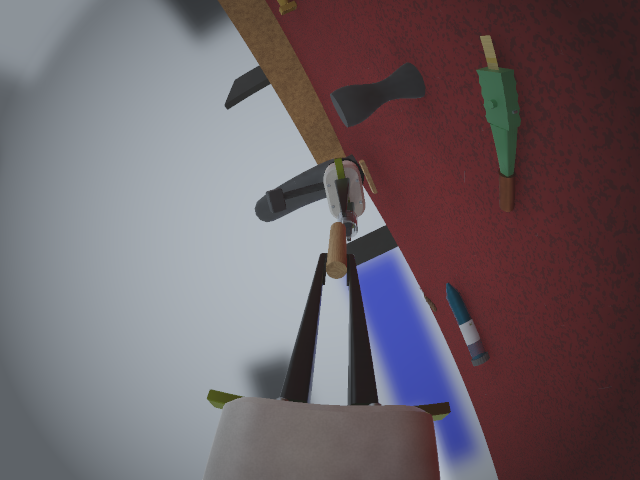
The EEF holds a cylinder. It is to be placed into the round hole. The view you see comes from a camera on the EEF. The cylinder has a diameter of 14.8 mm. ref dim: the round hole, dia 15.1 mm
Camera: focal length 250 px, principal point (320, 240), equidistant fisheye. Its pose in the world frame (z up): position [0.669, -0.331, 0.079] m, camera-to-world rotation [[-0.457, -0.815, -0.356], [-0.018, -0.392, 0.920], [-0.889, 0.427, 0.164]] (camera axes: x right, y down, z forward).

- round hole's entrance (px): (348, 229)
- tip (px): (338, 229)
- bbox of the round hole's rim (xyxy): [340, 222, 355, 236]
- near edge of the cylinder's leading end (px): (337, 221)
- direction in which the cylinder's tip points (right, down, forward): [0.08, -0.44, 0.89]
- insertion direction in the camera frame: [0.08, -0.44, 0.89]
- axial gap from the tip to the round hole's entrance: 9.7 mm
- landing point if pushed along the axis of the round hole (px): (338, 225)

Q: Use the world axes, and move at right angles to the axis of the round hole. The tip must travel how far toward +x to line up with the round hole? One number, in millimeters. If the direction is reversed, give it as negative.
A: -8.6

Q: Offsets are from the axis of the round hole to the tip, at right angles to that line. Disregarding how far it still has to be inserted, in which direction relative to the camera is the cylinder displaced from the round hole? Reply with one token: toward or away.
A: toward

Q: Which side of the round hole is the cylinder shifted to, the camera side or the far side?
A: The camera side, 5.0 mm.

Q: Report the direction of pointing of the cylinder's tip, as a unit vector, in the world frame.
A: [0.01, 0.99, -0.11]

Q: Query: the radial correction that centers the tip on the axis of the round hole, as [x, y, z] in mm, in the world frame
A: [-8.6, -0.7, -6.7]

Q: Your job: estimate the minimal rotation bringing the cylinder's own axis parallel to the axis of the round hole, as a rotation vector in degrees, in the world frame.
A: [0, 0, 0]

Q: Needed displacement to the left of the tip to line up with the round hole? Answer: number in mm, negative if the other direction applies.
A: -9.7

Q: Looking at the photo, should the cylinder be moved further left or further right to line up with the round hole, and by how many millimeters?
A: Further right, 9.7 mm

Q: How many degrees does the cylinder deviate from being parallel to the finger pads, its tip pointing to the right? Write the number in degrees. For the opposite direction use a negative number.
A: 0
